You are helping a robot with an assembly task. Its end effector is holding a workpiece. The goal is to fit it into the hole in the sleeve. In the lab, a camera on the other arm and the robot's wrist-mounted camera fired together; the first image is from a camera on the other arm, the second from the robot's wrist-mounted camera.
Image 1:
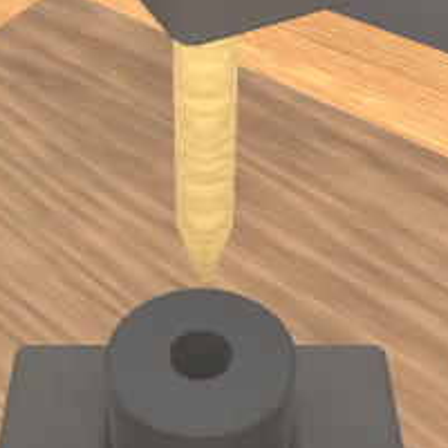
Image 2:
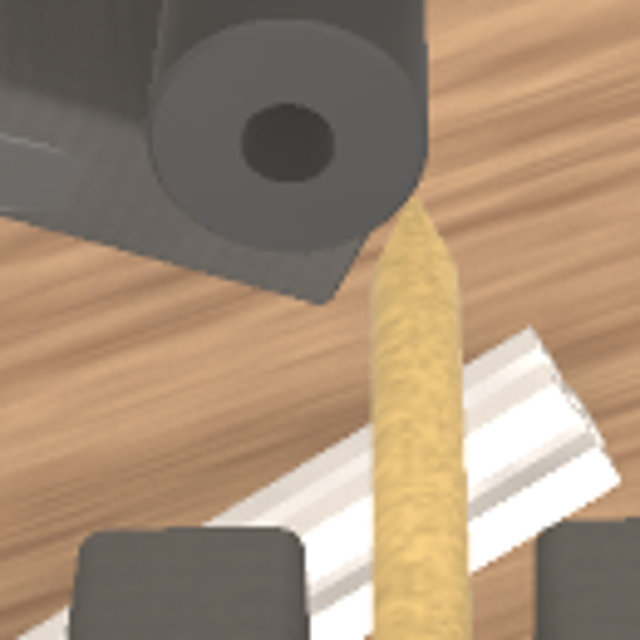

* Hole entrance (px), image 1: (200, 354)
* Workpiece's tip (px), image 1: (204, 280)
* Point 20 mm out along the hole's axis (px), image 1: (201, 163)
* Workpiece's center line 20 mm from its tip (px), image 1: (205, 89)
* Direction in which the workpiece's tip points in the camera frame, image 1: [-0.01, 0.73, 0.69]
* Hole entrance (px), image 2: (287, 143)
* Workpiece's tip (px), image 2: (414, 202)
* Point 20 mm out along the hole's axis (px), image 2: (275, 380)
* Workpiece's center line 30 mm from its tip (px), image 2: (420, 586)
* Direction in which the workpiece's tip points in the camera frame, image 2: [-0.04, -0.62, 0.79]
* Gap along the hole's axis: 0.5 mm
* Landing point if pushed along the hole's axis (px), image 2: (413, 196)
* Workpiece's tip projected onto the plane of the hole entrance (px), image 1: (204, 284)
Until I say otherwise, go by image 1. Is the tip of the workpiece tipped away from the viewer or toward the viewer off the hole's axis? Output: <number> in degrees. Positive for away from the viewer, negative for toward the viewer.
0
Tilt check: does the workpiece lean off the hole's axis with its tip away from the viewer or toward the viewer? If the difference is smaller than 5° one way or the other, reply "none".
none
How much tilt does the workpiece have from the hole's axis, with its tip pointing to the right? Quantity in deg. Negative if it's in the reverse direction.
0
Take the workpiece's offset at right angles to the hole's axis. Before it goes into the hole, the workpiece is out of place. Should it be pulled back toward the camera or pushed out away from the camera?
Pulled back
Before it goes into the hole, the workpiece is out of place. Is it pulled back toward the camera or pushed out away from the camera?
Pushed out
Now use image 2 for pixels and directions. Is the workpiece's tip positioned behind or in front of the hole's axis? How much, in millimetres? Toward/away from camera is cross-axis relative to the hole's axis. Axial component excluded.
Behind, 3.4 mm
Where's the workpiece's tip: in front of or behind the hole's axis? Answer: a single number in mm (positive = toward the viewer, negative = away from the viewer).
-3.4
